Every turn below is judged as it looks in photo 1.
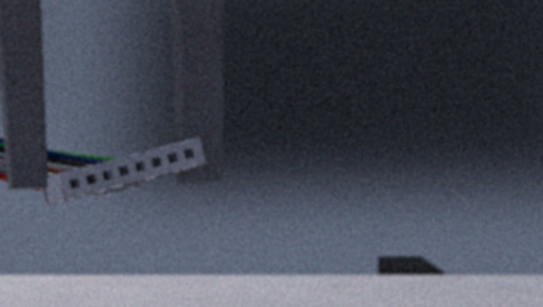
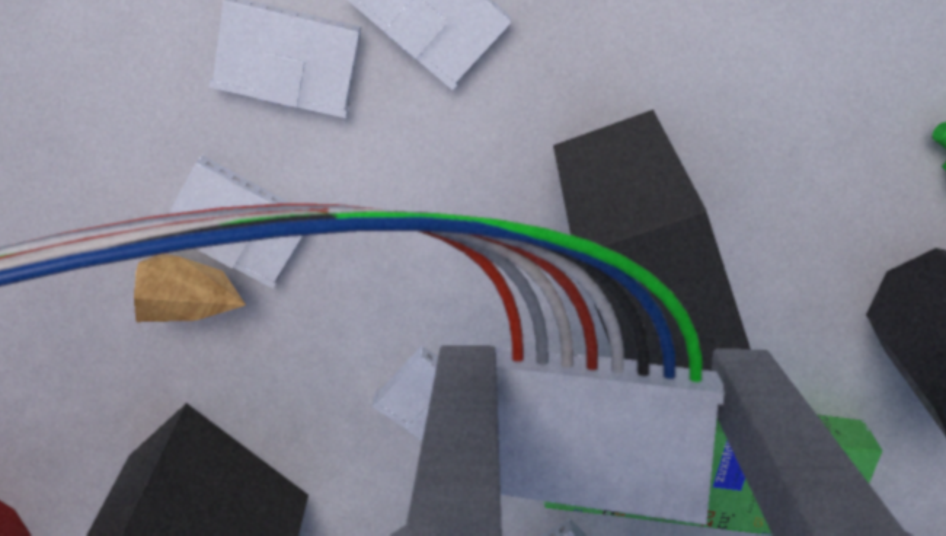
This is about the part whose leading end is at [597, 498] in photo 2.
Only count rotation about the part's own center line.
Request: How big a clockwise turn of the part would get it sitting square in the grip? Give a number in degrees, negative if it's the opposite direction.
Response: 12
